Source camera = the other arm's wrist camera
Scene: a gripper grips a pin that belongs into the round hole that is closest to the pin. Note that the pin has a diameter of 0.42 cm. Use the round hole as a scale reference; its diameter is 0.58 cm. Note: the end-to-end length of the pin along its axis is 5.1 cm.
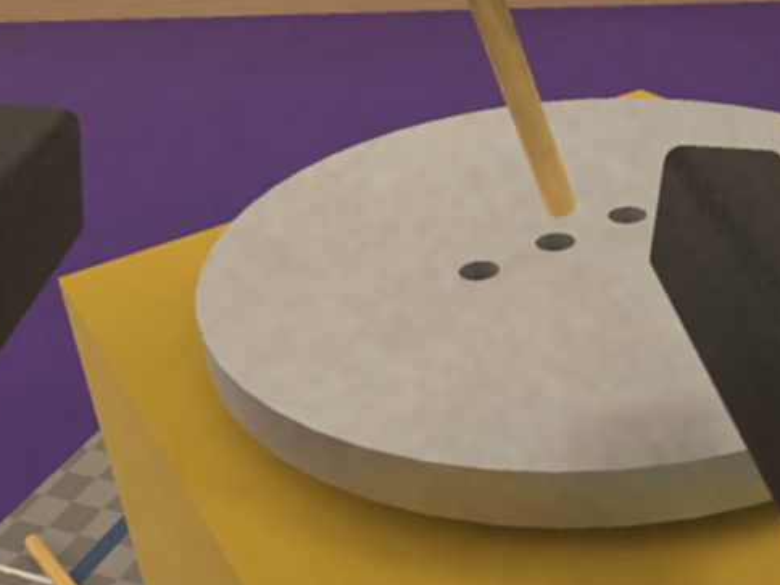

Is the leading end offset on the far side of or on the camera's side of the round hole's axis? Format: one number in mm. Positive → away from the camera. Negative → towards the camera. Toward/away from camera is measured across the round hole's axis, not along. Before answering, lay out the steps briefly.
Leading end at (561, 208), round hole at (555, 241)
Gap along the axis ≈ 6.1 mm
Pushed straight in, it lands at (564, 247)
Its miss has a component of 5.8 px towards the camera
Scale that way ≈ 3.26 px/mm
Offset = 5.8 / 3.26 = 1.8 mm
=> -1.8

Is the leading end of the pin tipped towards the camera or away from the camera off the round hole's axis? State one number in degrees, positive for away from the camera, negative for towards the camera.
20

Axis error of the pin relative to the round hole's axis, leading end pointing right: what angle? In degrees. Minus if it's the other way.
11

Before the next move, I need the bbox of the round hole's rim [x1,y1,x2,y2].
[535, 232, 575, 251]

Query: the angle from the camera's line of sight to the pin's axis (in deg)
46

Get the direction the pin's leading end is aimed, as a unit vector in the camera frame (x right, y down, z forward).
[0.33, 0.68, 0.66]

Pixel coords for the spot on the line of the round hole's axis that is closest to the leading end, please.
(552, 203)

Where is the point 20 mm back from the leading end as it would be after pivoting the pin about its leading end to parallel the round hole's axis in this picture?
(552, 71)
